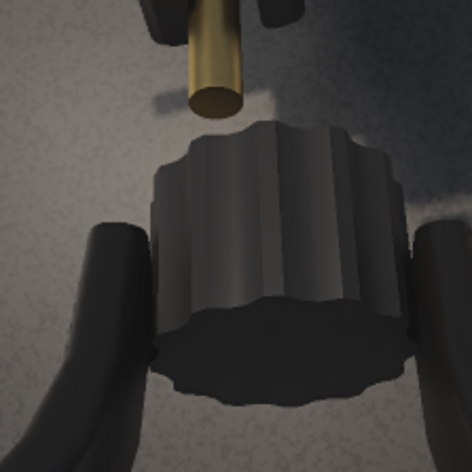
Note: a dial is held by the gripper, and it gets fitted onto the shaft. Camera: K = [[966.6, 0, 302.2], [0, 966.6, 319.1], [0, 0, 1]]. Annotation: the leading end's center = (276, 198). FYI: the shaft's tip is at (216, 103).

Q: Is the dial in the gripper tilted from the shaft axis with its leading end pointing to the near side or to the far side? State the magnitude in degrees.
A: 3 degrees to the far side
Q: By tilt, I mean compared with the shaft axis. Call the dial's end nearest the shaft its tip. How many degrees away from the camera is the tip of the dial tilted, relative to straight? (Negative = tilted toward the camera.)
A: 3°
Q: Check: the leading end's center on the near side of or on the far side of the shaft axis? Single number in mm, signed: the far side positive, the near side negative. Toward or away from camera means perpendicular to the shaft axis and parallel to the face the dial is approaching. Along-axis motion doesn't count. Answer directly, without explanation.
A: 2.7
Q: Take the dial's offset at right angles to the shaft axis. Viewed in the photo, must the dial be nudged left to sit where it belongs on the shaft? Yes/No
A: Yes
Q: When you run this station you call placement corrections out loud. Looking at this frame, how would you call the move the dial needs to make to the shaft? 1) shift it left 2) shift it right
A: 1
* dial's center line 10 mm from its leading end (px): (280, 284)
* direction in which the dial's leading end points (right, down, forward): [-0.06, -0.90, 0.44]
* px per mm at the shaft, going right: 9.7
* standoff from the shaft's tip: 10.0 mm
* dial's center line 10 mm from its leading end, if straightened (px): (280, 286)
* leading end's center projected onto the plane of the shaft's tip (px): (272, 117)
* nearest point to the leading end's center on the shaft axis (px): (218, 186)
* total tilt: 3 degrees
